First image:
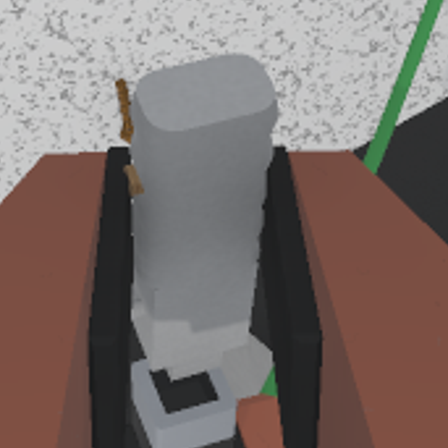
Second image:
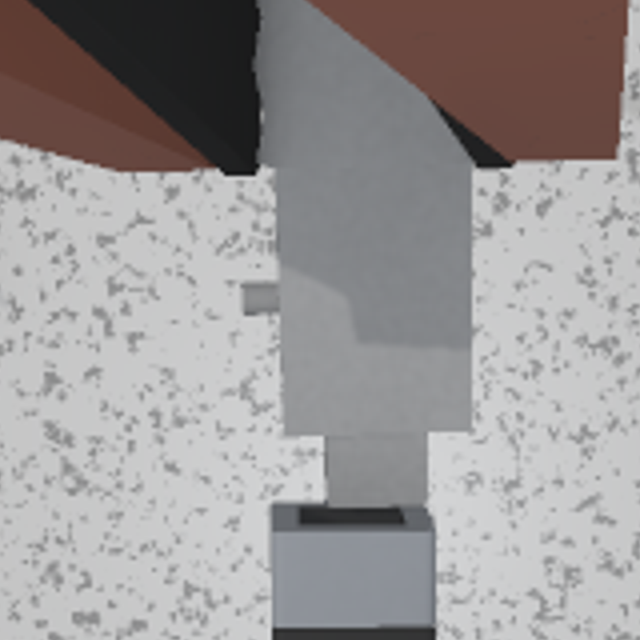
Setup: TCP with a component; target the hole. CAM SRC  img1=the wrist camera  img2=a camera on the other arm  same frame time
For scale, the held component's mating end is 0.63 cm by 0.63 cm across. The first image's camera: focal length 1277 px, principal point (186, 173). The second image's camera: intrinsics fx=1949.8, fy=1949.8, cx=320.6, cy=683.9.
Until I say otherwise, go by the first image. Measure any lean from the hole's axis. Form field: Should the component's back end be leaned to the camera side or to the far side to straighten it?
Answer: The back end should be leaned 6° to the far side.

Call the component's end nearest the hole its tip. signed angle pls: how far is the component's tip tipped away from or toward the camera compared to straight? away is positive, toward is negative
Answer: +6°

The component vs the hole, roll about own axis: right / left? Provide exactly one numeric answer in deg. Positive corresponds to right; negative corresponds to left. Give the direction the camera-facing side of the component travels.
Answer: 0

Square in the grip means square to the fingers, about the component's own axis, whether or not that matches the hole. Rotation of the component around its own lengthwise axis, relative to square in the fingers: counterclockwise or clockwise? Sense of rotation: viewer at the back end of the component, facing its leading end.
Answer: Counterclockwise

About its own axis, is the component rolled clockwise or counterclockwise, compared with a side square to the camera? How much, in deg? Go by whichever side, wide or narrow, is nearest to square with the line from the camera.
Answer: Counterclockwise, 23°

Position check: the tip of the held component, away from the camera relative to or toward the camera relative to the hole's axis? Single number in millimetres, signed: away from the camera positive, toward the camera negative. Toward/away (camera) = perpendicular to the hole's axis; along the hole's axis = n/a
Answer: 4.1
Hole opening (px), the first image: (183, 384)
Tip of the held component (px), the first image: (187, 353)
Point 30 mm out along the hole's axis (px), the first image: (190, 208)
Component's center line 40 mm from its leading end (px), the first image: (202, 131)
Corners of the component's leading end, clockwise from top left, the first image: (153, 339), (202, 325), (220, 367), (171, 382)
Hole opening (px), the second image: (350, 515)
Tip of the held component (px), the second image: (375, 494)
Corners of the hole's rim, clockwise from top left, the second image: (297, 506), (399, 505), (406, 525), (299, 526)
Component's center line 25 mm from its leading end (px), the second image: (369, 90)
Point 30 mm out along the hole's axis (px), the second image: (350, 10)
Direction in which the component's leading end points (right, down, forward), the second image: [0.03, 0.93, 0.37]
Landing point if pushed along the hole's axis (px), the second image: (375, 504)
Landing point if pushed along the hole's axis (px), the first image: (187, 356)

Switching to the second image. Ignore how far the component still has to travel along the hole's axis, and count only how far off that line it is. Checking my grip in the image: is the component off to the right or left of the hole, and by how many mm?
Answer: Right, 1.6 mm

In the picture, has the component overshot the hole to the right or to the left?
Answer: It has overshot to the right.

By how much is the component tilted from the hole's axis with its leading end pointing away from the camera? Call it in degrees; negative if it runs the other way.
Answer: 6

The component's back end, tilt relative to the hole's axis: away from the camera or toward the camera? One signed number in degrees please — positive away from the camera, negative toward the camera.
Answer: -6
